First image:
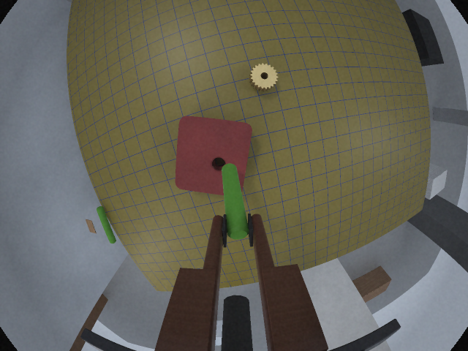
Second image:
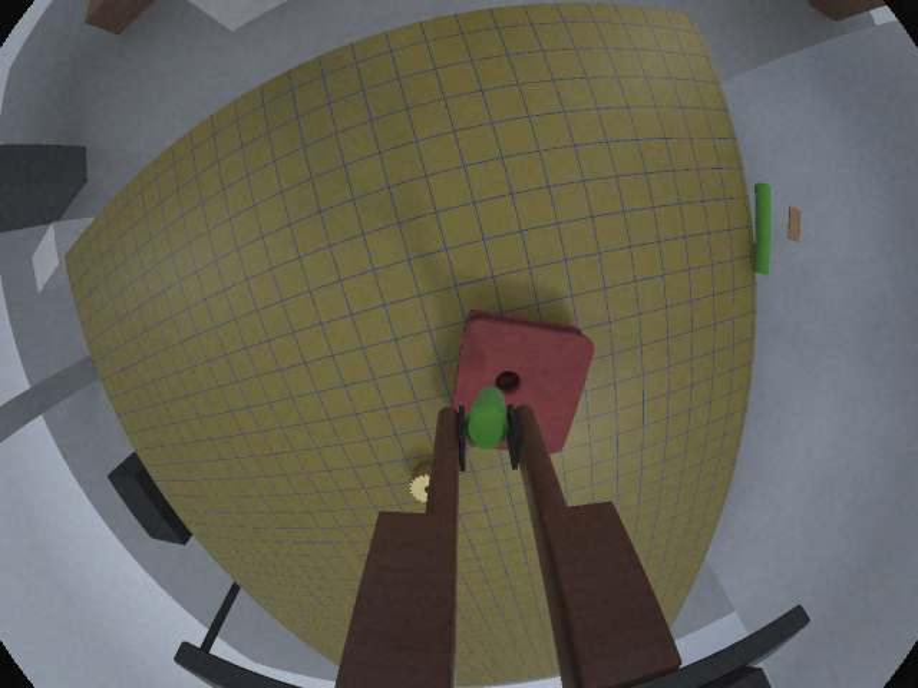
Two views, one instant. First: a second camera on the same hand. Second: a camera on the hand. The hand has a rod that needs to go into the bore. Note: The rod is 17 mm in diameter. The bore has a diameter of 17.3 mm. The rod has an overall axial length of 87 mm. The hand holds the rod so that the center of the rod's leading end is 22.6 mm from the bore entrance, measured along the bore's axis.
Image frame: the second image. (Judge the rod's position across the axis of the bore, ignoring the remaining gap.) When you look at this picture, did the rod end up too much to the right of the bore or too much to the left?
left
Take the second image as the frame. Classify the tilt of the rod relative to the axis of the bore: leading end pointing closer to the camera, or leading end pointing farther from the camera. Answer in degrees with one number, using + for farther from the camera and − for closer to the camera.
21
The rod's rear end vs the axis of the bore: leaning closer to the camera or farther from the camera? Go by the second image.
closer
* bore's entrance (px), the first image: (218, 164)
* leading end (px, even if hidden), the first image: (229, 168)
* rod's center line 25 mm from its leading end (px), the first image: (231, 183)
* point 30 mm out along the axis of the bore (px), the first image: (216, 171)
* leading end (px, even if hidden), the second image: (490, 399)
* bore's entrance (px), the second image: (508, 383)
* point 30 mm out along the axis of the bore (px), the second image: (514, 404)
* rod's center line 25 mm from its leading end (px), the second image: (489, 405)
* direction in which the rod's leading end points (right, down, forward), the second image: [0.11, 0.04, 0.99]
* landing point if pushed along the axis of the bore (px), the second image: (488, 384)
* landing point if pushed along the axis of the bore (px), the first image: (229, 164)
